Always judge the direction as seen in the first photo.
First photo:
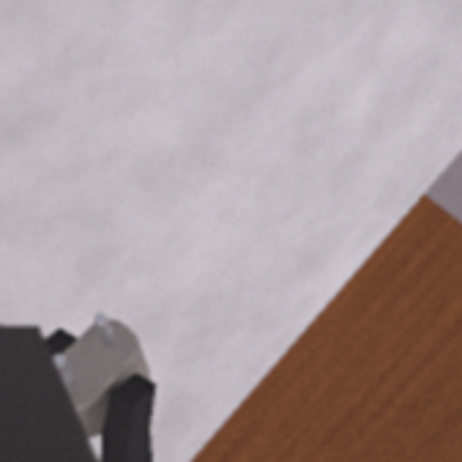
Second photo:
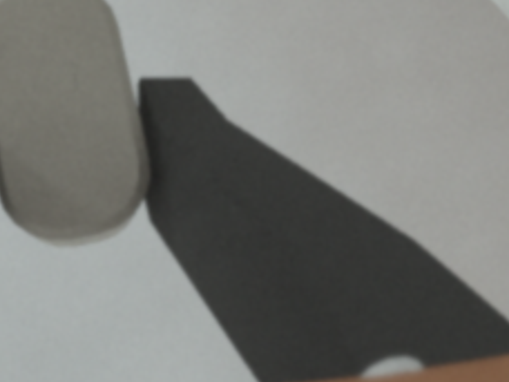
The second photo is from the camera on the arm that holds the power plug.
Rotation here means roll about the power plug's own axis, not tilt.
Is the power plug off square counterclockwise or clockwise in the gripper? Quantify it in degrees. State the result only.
10° clockwise
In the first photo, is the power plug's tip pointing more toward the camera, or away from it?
toward
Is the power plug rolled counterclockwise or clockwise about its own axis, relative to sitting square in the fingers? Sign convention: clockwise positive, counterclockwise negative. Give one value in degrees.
10
